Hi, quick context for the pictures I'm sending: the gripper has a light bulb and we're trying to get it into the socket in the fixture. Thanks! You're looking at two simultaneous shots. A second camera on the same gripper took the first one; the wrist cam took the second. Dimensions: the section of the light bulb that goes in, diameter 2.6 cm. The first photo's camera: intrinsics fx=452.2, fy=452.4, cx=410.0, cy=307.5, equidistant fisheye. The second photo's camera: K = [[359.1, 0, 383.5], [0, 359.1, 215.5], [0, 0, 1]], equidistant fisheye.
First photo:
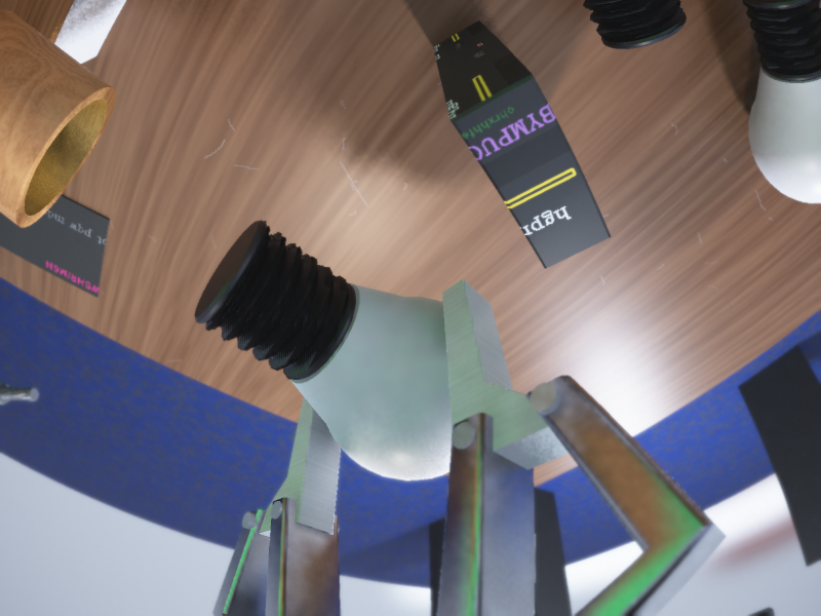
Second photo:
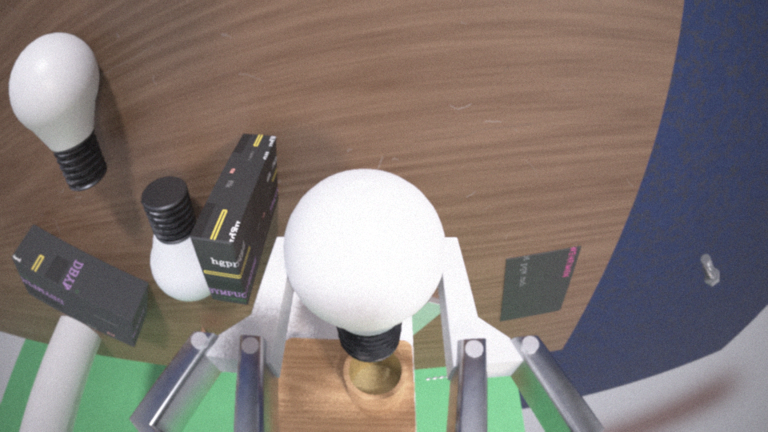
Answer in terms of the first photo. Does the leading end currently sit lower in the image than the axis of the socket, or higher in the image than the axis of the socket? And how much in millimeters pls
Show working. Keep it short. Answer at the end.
Leading end at (225, 268), socket at (66, 157)
Gap along the axis ≈ 41.5 mm
Pushed straight in, it lands at (66, 154)
Its miss has a component of 2.5 px toward the top of the picture
Scale that way ≈ 5.11 px/mm
Offset = 2.5 / 5.11 = 0.5 mm
Answer: 0.5 mm higher
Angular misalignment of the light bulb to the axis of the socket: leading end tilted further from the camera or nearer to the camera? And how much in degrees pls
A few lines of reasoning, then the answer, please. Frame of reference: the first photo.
If it were straight, the light bulb would be seen about 98° from end-on
It's seen about 98° from end-on
Its rear end leans 98 - 98 = 0°
Answer: 0°
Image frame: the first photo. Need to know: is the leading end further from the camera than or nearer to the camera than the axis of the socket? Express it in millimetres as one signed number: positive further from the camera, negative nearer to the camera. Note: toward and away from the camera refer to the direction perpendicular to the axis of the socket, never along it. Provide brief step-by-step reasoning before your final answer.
The first photo: leading end at (225, 268), socket at (66, 157)
The second photo: leading end at (370, 336), socket at (375, 370)
Let g be the gap along the axis, d the offset away from the first photo's camera, and s the offset downward in the first photo
s ≈ -0.5 mm
In the first photo it looks 39.4 mm out along the axis: 0.96 g + 0.28 d = 39.4
In the second photo it looks -1.3 mm across the axis (right is positive): 0.74 d + 0.67 s = -1.3
Solving: g = 41.4 mm, d = -1.3 mm
Answer: -1.3
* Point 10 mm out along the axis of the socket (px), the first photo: (102, 184)
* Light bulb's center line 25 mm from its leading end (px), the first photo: (317, 329)
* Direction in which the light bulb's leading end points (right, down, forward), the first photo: [-0.69, -0.52, -0.50]
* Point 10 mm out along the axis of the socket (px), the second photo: (374, 363)
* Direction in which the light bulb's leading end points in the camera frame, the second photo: [0.00, 0.72, 0.70]
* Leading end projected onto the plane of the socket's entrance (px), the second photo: (372, 371)
